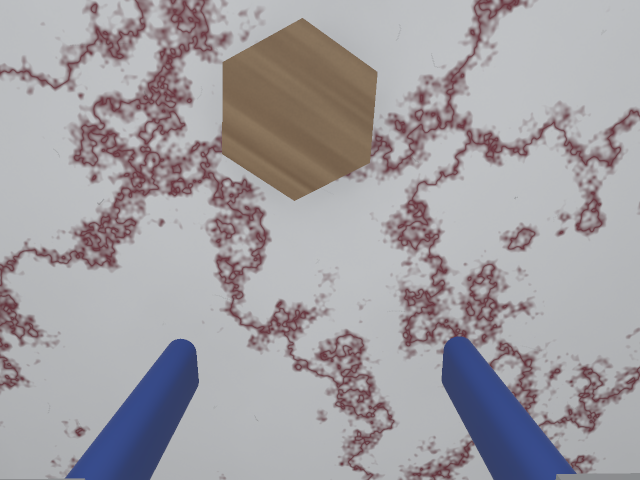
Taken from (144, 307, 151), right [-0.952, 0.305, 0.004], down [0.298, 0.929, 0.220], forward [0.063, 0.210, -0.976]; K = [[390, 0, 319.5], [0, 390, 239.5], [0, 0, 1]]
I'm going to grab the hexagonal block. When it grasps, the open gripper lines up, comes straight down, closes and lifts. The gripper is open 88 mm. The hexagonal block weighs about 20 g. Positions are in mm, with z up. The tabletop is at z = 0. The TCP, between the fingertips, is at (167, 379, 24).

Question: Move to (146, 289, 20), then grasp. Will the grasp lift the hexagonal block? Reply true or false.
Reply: false

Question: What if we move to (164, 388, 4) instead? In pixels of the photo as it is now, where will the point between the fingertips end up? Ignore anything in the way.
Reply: (332, 358)

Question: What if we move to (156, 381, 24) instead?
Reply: (349, 363)
